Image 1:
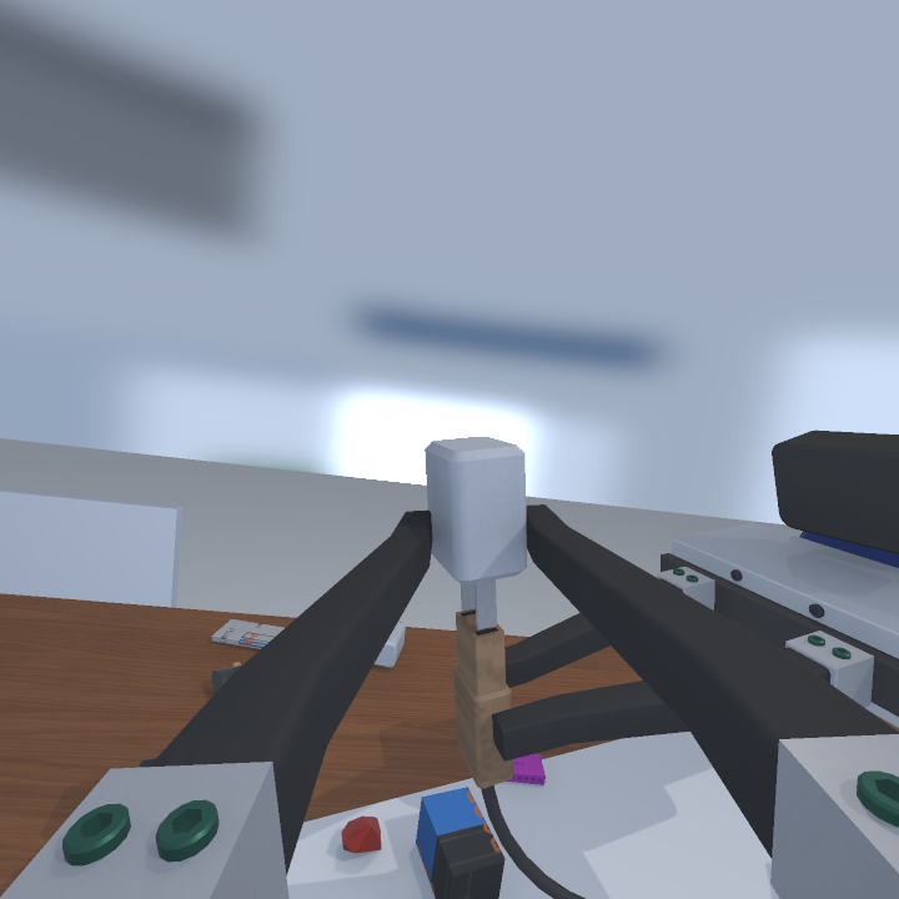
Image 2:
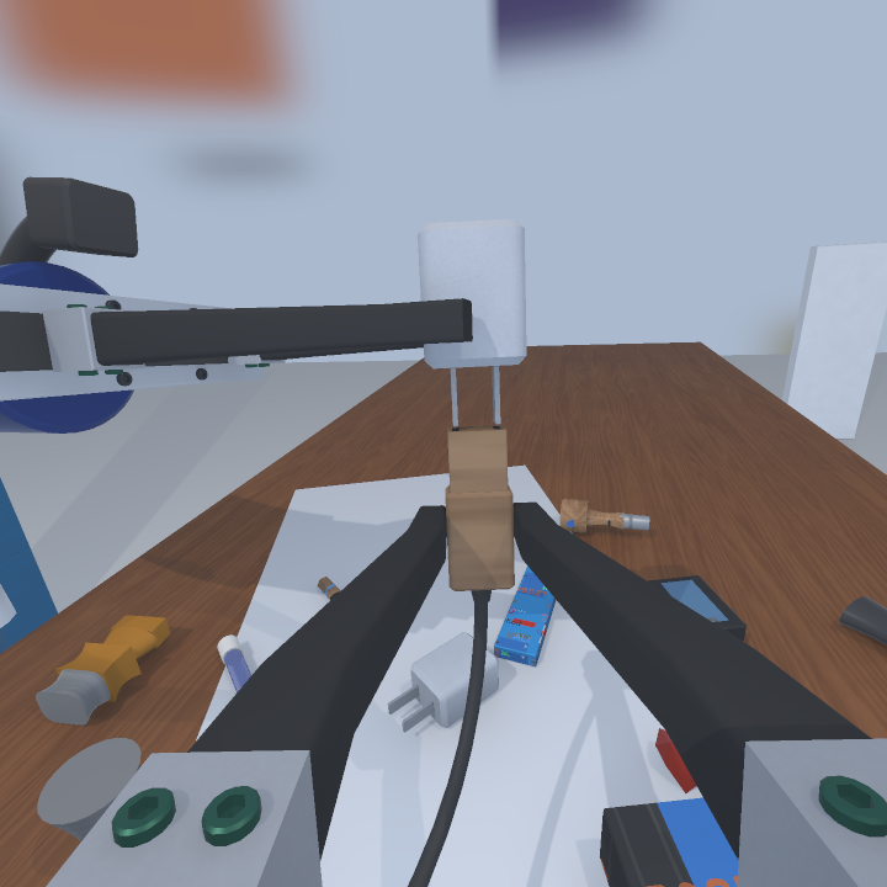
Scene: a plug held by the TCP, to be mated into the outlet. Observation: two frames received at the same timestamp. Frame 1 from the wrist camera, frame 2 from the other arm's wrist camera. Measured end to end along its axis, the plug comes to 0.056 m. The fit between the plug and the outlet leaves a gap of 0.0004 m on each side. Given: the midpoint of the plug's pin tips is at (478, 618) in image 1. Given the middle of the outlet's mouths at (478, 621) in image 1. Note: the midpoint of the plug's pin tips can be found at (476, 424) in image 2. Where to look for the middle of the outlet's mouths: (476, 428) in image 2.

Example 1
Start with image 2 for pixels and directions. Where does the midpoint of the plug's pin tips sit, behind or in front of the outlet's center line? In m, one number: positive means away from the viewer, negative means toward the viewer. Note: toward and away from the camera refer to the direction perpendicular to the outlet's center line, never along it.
0.0000
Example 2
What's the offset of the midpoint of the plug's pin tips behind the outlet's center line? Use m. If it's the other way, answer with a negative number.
0.0000
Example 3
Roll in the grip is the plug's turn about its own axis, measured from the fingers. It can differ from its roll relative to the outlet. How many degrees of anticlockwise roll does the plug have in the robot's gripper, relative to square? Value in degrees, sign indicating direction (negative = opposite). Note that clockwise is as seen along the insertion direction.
19.4
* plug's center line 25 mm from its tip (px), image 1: (475, 542)
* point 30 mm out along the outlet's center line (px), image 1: (474, 530)
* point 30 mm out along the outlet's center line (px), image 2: (473, 328)
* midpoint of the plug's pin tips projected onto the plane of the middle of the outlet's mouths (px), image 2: (476, 428)
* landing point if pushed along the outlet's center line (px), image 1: (478, 621)
